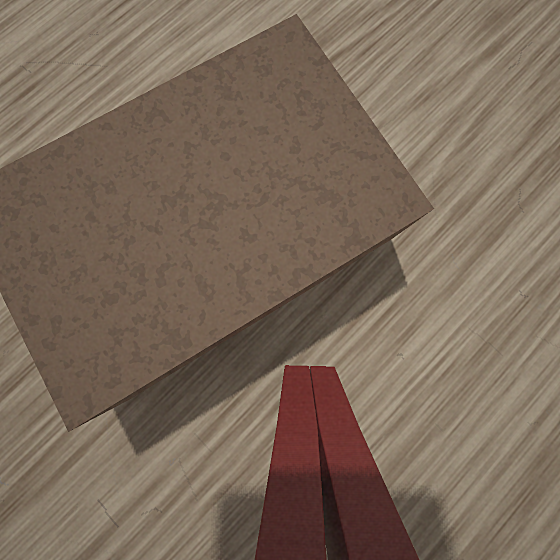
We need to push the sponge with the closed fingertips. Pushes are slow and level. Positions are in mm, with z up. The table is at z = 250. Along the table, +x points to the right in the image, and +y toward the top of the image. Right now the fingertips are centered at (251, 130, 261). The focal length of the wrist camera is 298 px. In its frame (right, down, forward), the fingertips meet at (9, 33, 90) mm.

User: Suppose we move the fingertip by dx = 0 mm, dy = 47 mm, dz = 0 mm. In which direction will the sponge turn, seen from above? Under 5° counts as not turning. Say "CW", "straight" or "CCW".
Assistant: CCW
